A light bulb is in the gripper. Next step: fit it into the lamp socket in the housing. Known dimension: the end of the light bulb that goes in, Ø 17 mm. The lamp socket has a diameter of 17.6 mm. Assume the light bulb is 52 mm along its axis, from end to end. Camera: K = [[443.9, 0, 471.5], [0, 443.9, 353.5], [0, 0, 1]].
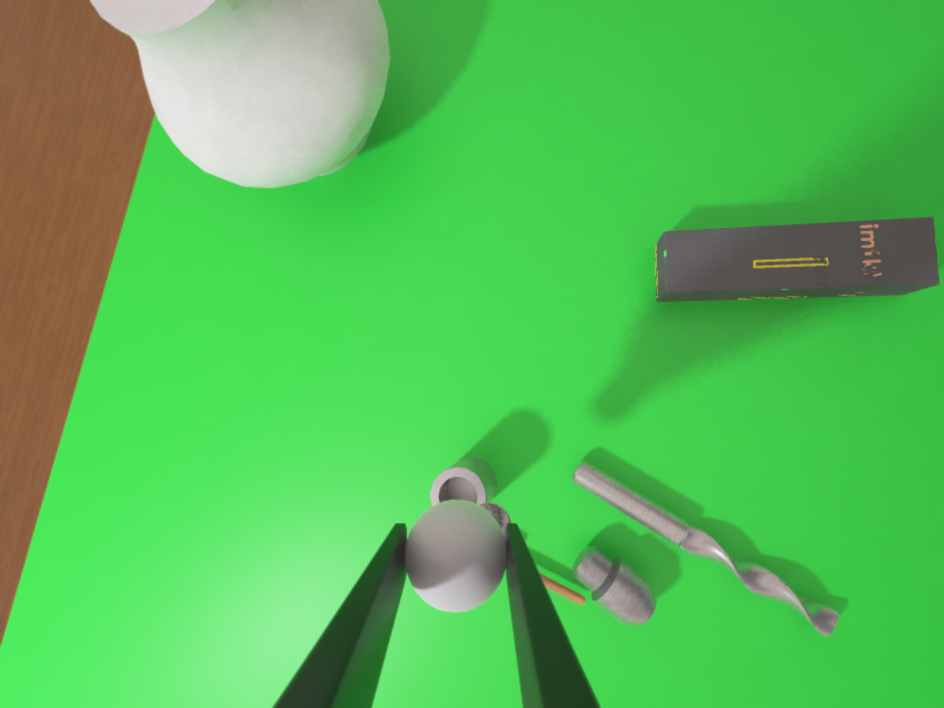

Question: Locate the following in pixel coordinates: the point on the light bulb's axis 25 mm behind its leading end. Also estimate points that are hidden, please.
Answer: (468, 542)

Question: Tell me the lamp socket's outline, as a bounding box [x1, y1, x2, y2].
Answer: [438, 476, 477, 517]

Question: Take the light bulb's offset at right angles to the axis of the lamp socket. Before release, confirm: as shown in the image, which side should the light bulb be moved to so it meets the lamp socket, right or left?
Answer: Left

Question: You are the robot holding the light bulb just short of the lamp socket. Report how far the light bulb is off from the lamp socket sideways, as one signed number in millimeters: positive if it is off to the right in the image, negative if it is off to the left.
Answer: +18.3 mm

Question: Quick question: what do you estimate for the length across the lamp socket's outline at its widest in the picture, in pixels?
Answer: 41

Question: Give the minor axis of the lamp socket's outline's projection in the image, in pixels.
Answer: 38

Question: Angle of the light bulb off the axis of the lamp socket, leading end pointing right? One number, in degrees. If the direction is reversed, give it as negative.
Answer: 9

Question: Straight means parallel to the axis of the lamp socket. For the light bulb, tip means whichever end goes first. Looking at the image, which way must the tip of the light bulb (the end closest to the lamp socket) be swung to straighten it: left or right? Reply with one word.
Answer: left

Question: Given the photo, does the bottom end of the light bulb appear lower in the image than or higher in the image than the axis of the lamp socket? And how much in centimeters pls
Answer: 0.41 cm lower

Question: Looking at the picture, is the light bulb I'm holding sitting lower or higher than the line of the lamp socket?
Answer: lower

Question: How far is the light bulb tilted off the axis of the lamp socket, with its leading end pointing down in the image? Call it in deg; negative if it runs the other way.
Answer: 2

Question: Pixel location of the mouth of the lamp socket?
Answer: (457, 497)

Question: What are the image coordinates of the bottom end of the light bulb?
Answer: (491, 524)

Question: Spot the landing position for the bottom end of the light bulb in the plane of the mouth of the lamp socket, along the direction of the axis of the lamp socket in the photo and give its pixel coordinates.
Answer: (499, 508)

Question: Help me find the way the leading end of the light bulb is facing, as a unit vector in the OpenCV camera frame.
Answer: [0.33, 0.12, 0.94]
